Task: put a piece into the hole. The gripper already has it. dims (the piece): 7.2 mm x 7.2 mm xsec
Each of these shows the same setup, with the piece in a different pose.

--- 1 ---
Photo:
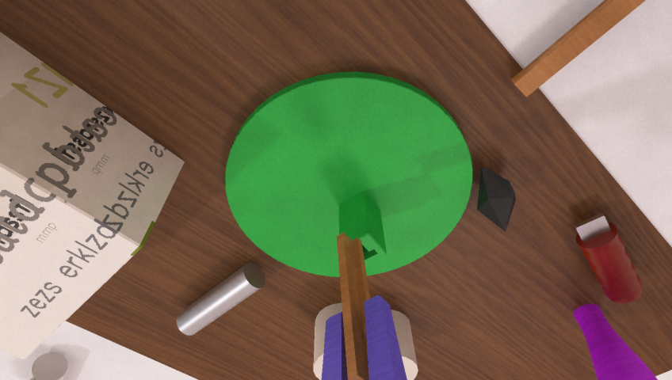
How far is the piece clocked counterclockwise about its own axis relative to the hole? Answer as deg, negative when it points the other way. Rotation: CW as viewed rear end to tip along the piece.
5
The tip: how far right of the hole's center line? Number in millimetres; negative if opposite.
-5.6
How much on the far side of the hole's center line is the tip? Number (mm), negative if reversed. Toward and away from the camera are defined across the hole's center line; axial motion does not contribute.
-11.4
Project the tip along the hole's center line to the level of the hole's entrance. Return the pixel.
(346, 229)

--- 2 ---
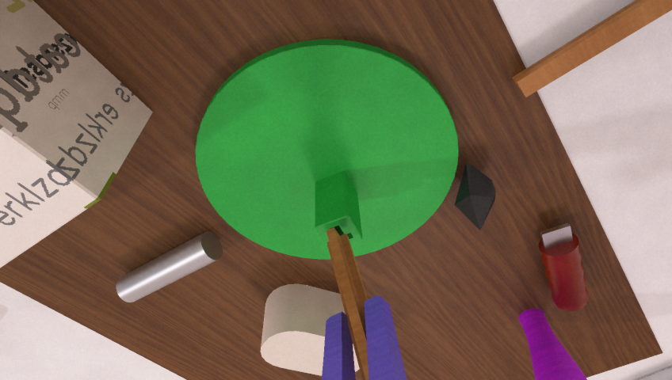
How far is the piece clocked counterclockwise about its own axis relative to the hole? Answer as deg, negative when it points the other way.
0
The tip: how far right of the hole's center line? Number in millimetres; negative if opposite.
-1.5
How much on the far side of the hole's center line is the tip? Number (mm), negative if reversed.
-3.1
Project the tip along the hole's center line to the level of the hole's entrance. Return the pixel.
(334, 227)

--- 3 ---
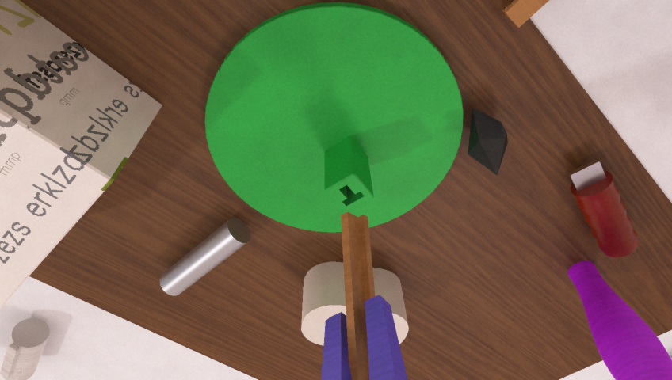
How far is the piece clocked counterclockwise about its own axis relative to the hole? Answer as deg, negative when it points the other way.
10
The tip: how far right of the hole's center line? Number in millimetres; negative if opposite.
0.3
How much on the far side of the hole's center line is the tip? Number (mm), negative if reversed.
-1.9
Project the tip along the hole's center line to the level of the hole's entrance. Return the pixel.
(349, 190)

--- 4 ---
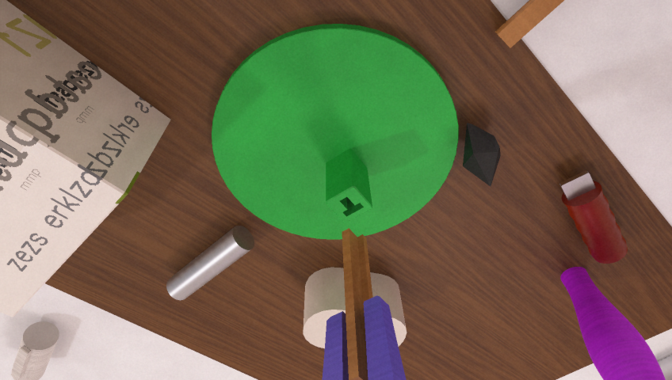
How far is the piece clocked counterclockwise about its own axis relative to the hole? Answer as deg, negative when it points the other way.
0
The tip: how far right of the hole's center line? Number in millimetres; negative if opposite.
0.0
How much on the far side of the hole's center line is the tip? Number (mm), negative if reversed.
0.0
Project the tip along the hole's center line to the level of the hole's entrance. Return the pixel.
(349, 205)

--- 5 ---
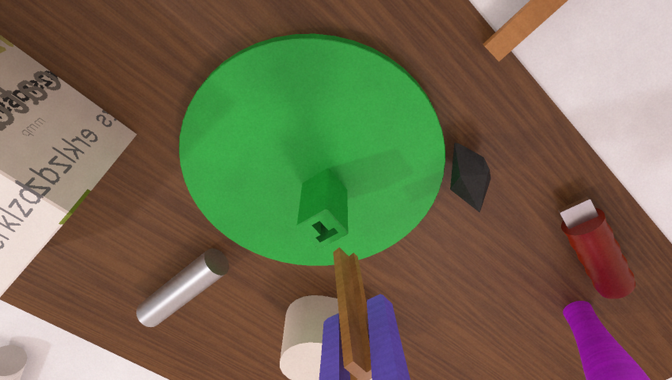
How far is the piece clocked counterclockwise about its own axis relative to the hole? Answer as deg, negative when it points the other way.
6
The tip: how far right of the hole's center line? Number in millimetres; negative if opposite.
7.2
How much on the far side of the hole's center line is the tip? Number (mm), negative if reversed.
10.7
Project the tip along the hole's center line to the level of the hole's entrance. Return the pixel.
(343, 254)

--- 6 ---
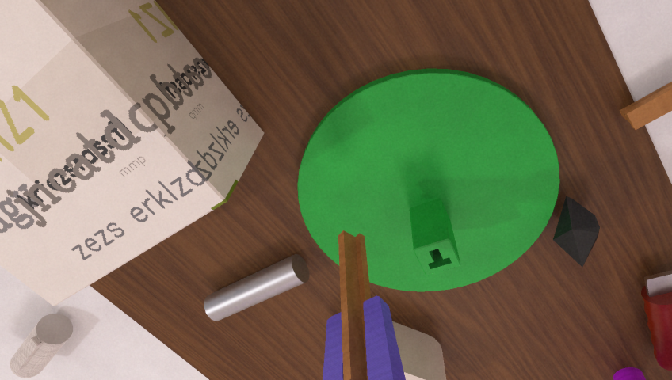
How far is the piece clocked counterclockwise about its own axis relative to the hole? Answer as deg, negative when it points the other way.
27
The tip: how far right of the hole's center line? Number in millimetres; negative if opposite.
-29.3
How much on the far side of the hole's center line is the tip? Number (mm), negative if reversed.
-11.1
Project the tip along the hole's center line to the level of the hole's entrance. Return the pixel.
(349, 234)

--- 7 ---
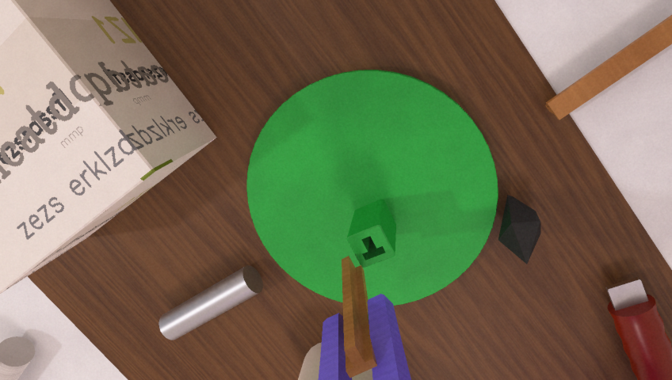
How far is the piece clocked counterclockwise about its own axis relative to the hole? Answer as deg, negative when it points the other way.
1
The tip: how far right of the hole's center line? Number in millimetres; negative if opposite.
-5.7
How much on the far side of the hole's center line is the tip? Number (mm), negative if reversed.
8.4
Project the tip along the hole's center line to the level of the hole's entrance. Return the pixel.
(350, 264)

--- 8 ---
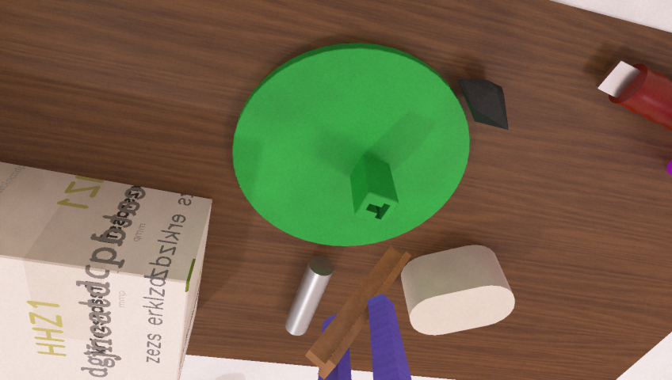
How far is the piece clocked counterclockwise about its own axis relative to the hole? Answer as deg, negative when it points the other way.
0
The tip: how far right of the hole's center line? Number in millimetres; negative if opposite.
4.0
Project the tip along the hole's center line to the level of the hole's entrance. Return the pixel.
(387, 209)
